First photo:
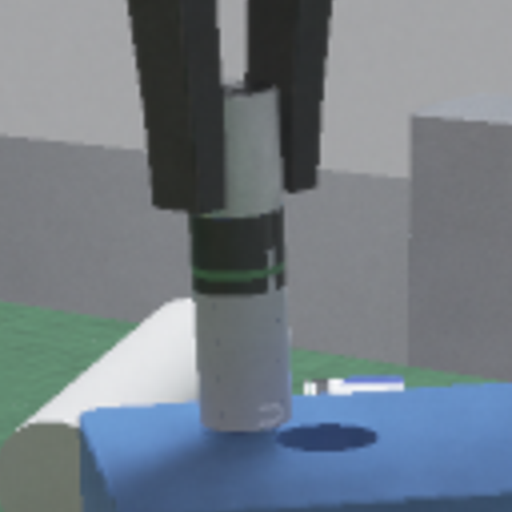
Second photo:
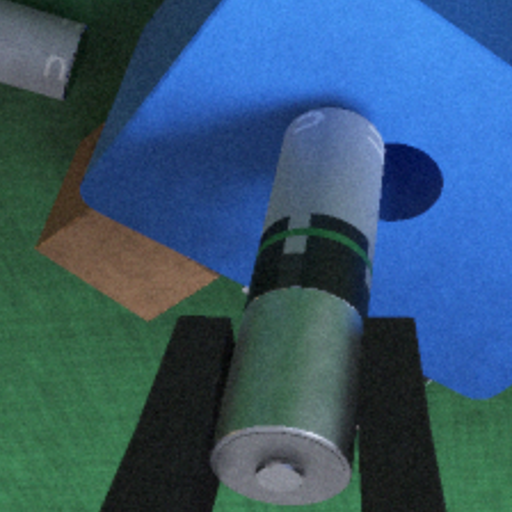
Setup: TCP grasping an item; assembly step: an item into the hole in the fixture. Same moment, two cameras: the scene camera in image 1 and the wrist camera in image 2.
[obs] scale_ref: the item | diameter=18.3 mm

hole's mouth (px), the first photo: [326, 437]
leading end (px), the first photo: [246, 420]
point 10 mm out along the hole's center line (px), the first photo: [326, 387]
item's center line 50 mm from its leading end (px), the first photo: [233, 167]
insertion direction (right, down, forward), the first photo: [0.04, 0.95, 0.30]
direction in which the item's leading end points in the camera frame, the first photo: [0.08, 0.94, 0.32]
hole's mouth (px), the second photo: [390, 183]
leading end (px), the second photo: [334, 146]
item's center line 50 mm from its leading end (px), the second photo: [296, 373]
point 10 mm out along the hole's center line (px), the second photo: [389, 219]
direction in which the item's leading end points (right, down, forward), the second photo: [0.05, -0.65, 0.75]
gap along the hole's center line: 3.7 mm
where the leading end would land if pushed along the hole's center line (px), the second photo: [335, 134]
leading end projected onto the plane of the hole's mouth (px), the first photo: [246, 438]
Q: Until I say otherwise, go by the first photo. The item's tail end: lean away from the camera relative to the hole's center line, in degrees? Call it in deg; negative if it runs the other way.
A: -2
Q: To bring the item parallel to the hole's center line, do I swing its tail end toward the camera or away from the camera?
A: away
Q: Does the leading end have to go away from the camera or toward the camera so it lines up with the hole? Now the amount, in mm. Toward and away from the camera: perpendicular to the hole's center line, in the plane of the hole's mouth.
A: toward, 0.6 mm
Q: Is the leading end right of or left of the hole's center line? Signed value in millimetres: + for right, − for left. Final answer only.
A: -15.7
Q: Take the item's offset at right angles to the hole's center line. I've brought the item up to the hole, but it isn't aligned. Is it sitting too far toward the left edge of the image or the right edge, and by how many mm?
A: The left edge, 15.7 mm
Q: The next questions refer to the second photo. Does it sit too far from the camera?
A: No.
